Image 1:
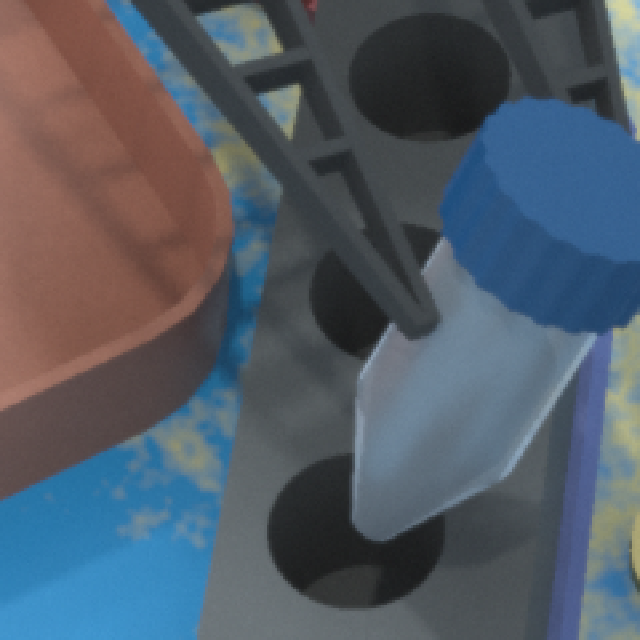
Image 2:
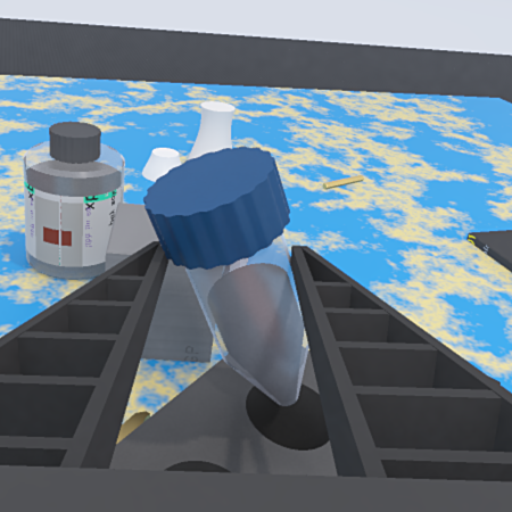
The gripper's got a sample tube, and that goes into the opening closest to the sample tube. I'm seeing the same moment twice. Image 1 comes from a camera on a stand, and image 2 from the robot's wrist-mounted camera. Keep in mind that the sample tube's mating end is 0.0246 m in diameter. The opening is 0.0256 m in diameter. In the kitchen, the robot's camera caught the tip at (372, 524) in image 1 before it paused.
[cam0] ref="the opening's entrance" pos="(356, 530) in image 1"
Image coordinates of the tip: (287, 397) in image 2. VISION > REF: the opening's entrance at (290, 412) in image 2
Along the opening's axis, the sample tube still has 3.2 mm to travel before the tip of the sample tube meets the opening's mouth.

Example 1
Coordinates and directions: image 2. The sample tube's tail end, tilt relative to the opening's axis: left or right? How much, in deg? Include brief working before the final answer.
Tip at (287, 397)
50 mm back along its center line: (233, 249)
If it were straight, that would be at (344, 247)
The difference has a component of 101.4 px left
At about 4.25 px/mm, that's 101.4 / 4.25 = 23.9 mm
Its tail end leans asin(23.9 / 50) = 29° that way, so its tip points right
=> left, 29°
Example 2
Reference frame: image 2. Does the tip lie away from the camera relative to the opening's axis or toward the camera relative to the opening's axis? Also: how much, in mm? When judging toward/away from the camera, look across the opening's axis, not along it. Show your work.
Image 2: tip at (287, 397), opening at (290, 412)
Image 1: tip at (372, 524), opening at (356, 530)
Let g be the gap along the axis, d the offset away from image 2's camera, and s the offset to the right in image 2
s ≈ -2.3 mm
In image 2 it looks 3.2 mm out along the axis: 0.73 g + 0.69 d + 0.01 s = 3.2
In image 1 it looks 0.6 mm out along the axis: 0.53 g - 0.85 d - 0.04 s = 0.6
Solving: g = 3.1 mm, d = 1.4 mm
=> away, 1.4 mm
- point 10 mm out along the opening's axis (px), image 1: (352, 492)
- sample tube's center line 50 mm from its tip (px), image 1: (523, 279)
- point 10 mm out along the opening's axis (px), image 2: (300, 386)
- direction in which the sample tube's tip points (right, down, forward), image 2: [0.30, 0.82, 0.48]
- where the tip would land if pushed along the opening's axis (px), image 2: (284, 405)
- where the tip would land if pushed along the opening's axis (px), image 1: (373, 536)
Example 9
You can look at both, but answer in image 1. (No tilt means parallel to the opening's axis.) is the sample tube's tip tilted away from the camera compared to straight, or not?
no
